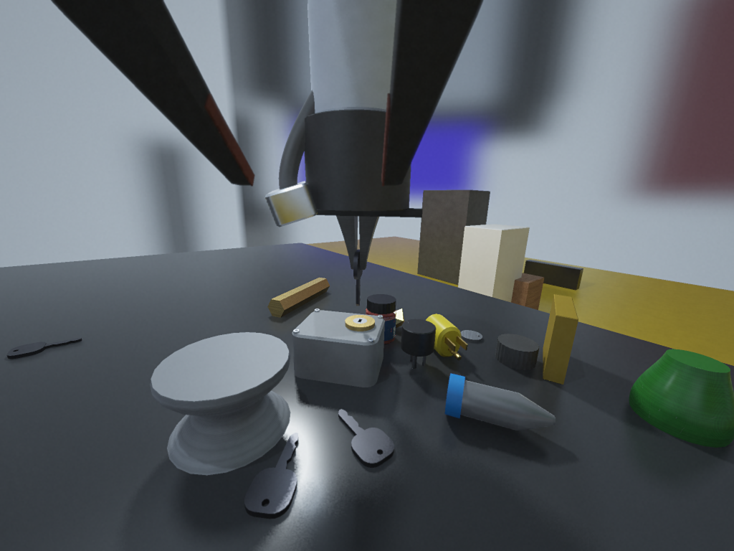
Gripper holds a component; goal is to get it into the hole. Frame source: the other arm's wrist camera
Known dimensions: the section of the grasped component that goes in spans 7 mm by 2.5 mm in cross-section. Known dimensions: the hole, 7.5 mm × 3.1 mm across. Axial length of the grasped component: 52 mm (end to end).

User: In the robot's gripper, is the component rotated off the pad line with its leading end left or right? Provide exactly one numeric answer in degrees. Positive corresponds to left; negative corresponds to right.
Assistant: 1
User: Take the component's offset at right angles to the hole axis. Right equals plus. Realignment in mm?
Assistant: 2.1 mm
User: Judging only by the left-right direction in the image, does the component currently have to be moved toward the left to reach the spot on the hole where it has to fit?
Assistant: No
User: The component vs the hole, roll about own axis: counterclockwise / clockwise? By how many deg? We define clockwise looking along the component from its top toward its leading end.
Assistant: Can't tell exactly from this view: probably between 13 deg clockwise and 49 deg counterclockwise. A closer look or another angle would help.
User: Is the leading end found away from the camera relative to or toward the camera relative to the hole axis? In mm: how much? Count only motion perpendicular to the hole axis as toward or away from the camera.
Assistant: Unclear from this view: somewhere between 7.0 mm toward and 3.0 mm away. I'd look again from closer, or from another side.
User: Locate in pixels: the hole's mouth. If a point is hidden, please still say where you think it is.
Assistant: x=360, y=320
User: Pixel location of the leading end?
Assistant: x=358, y=305
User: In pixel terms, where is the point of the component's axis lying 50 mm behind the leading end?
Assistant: x=358, y=252
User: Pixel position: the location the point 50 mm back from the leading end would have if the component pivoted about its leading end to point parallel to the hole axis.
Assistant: x=358, y=252
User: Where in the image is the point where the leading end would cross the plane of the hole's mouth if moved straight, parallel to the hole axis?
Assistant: x=357, y=321
